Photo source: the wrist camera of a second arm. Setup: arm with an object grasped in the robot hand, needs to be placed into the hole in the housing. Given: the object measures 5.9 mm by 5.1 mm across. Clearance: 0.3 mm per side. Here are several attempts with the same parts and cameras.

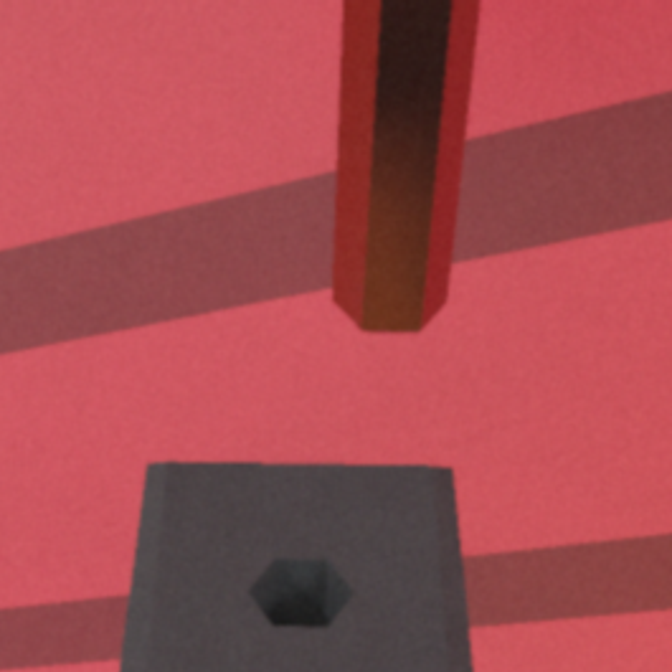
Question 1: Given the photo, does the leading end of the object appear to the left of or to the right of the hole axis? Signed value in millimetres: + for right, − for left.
4

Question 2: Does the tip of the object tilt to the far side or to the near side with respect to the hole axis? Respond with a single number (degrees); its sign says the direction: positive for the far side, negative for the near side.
0

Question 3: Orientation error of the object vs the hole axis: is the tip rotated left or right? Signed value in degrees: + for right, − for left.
0

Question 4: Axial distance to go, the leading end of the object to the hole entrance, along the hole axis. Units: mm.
20 mm

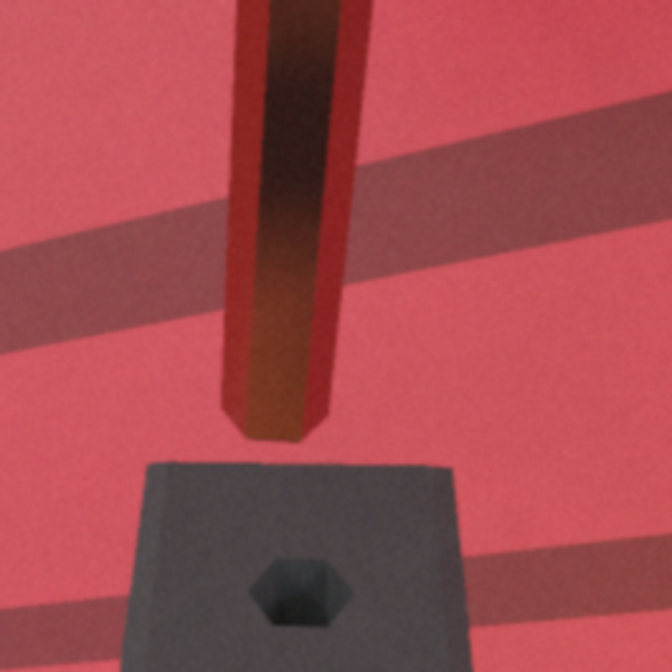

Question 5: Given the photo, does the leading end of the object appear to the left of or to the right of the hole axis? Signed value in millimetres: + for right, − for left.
-2

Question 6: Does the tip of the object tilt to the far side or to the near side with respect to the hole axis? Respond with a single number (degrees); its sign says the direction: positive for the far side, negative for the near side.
-2

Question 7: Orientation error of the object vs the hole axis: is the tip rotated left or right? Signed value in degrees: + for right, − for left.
-3

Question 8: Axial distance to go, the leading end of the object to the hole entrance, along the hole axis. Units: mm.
14 mm

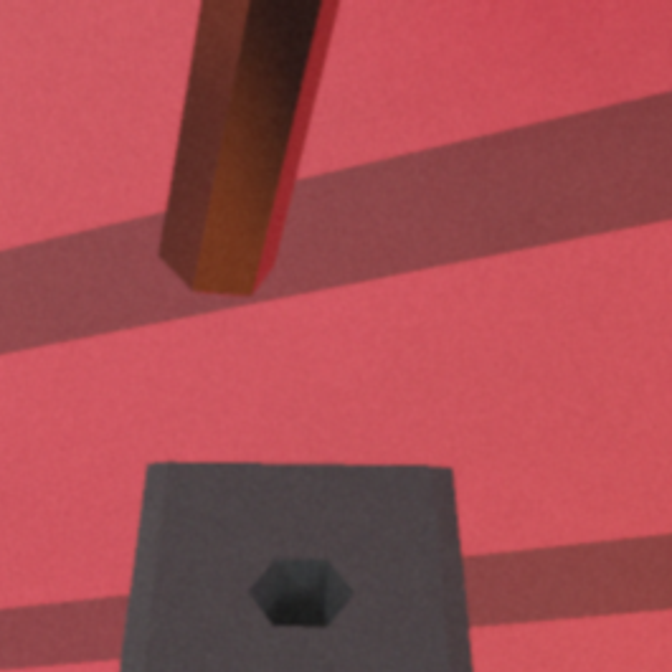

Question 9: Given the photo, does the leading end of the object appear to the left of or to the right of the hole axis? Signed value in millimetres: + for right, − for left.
-4

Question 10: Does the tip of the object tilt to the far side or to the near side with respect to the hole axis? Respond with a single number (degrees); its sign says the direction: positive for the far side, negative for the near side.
4

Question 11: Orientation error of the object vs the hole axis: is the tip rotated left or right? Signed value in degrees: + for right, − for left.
-12

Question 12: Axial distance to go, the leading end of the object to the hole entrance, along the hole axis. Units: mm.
22 mm

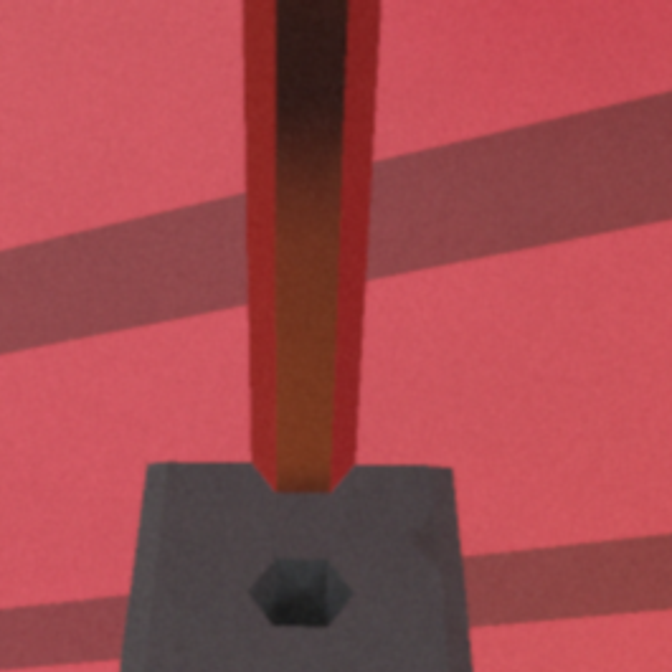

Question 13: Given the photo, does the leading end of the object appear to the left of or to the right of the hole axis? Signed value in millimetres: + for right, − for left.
0

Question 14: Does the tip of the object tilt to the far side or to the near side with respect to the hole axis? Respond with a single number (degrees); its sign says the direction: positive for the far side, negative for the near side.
0

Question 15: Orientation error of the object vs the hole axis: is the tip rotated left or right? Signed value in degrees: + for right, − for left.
0

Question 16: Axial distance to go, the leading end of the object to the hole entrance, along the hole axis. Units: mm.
10 mm

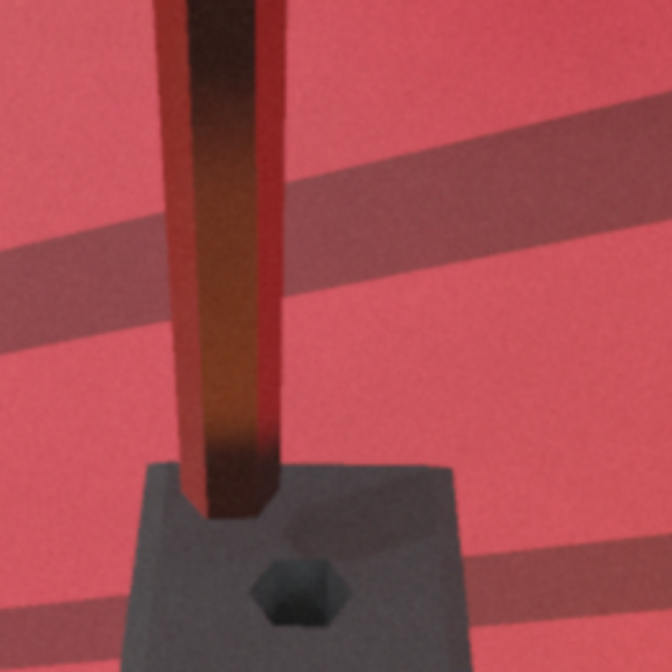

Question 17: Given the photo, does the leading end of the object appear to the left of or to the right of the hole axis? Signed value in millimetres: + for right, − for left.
-4

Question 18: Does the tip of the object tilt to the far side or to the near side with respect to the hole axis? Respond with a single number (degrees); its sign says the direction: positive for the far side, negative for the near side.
0

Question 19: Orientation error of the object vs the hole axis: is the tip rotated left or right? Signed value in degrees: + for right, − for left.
-1

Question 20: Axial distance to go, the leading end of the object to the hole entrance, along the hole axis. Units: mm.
6 mm

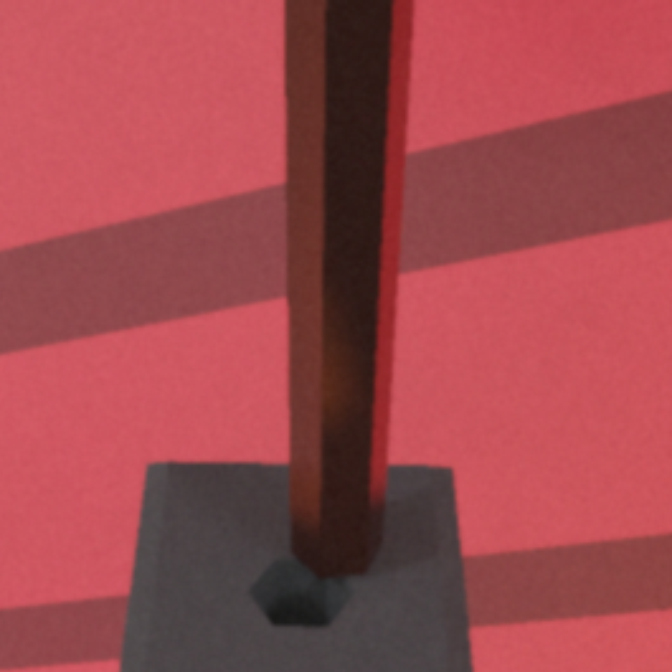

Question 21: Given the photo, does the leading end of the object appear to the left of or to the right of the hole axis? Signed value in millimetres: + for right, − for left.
2

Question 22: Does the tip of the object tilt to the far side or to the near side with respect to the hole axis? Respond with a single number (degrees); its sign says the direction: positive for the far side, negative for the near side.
0

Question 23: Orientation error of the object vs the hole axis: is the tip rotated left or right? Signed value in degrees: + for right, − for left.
1

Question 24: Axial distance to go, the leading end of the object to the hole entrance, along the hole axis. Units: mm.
0 mm

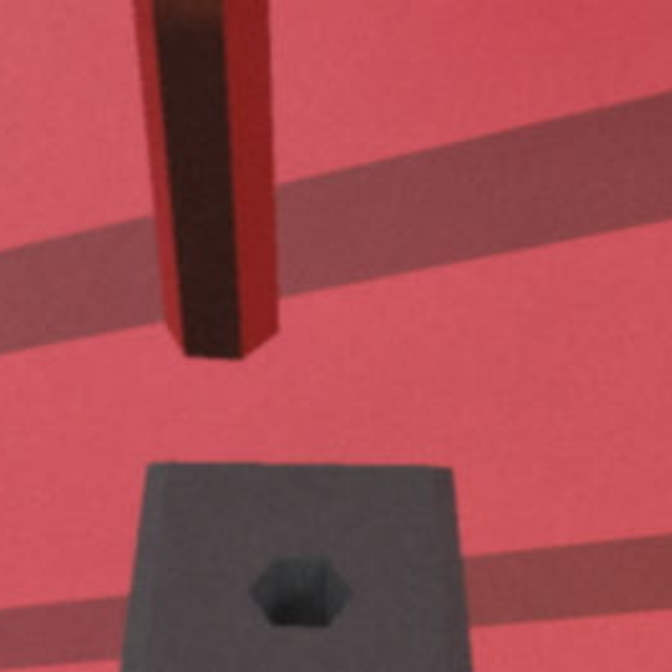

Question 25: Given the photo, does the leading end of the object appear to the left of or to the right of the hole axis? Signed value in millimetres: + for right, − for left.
-4

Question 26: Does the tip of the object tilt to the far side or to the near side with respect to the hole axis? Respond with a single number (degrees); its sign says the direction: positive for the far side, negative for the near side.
-1

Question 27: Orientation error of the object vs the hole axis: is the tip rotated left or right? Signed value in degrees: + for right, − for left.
2

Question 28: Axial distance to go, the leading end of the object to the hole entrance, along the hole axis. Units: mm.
19 mm

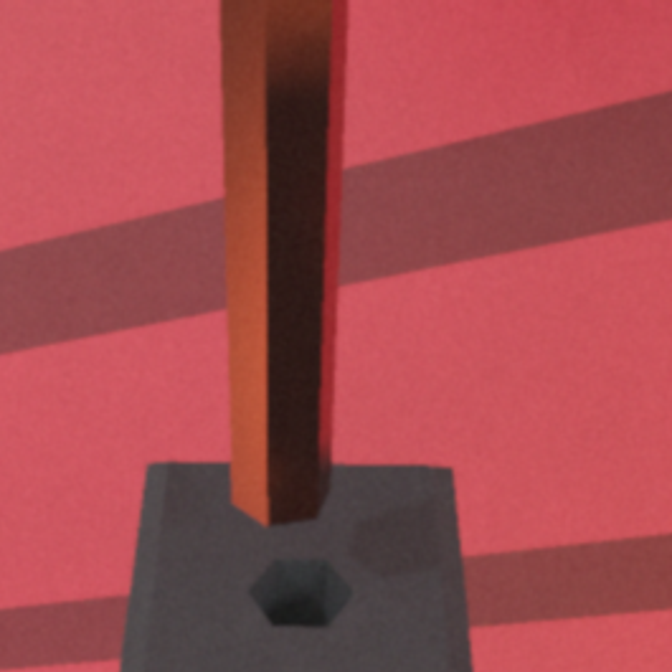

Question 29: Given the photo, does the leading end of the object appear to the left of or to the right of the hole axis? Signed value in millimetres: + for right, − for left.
-1

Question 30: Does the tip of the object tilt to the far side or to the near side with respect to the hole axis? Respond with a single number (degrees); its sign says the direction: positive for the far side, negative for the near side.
-4

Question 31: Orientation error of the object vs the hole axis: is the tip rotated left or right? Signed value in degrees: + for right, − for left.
0

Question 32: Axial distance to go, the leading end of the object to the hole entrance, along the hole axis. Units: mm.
7 mm
